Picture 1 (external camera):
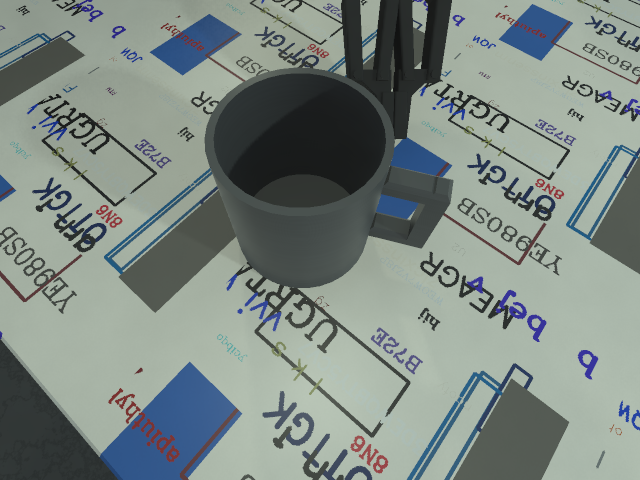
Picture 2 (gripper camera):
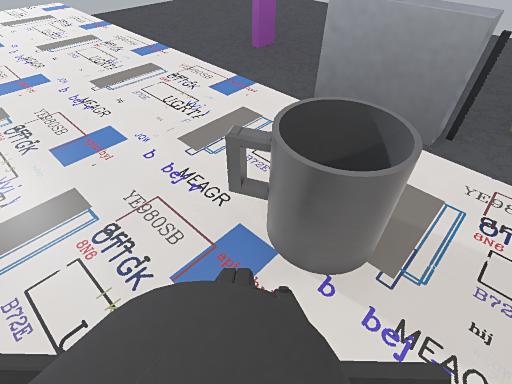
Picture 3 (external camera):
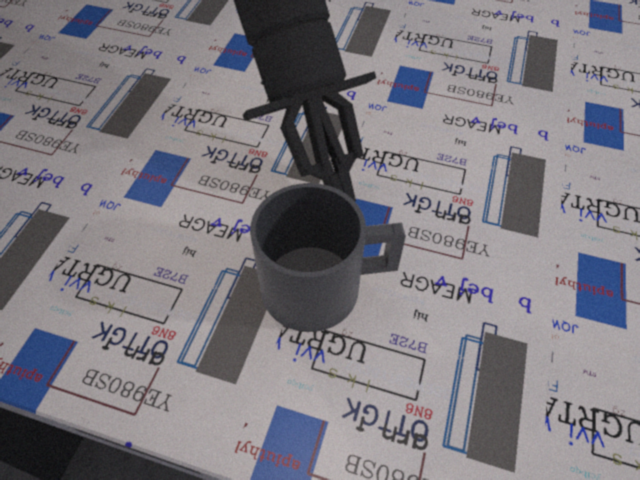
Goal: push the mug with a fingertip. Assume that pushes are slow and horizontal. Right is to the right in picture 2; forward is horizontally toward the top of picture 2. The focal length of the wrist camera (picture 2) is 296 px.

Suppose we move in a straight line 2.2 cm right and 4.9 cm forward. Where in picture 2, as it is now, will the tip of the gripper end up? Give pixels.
(274, 214)

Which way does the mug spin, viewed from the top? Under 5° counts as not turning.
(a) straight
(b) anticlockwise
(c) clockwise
c

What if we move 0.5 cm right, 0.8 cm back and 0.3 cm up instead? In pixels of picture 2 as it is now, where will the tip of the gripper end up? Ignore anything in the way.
(245, 293)
